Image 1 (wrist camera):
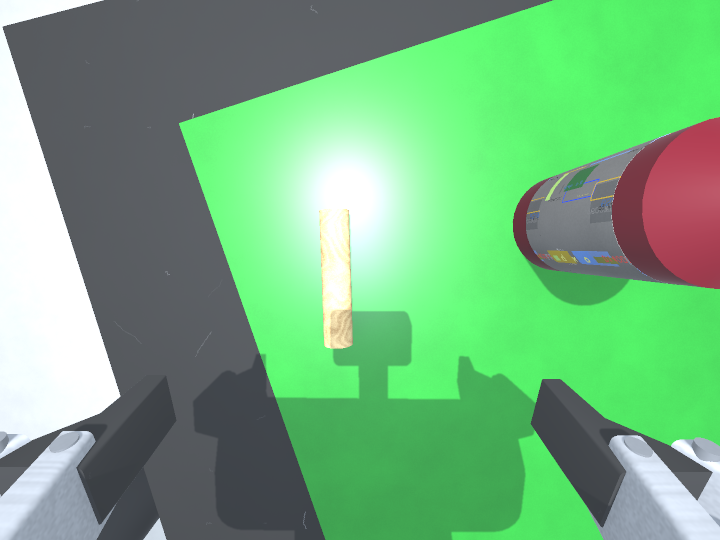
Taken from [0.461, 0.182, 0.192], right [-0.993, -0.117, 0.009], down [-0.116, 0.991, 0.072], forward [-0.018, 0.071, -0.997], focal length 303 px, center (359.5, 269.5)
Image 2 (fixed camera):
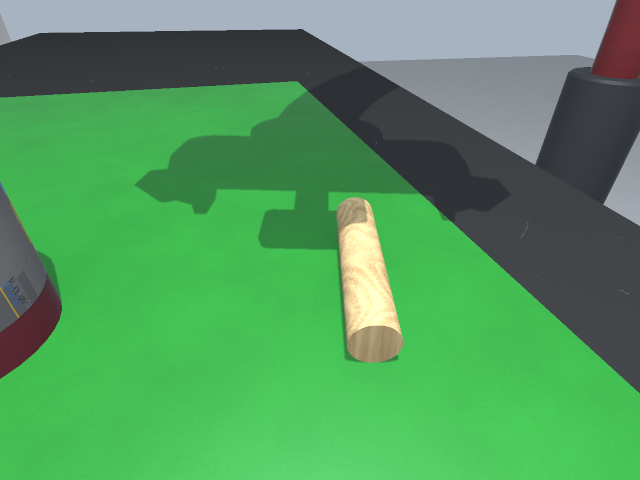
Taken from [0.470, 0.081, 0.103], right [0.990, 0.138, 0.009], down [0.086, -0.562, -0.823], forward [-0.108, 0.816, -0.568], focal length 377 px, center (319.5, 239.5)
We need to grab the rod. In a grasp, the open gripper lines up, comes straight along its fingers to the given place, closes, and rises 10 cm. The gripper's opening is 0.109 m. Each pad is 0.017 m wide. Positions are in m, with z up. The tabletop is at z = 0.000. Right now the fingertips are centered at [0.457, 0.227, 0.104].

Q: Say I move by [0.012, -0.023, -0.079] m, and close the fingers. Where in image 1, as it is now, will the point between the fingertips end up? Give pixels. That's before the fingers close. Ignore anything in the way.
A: [338, 287]

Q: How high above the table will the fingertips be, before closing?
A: 0.025 m

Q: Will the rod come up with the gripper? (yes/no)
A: no
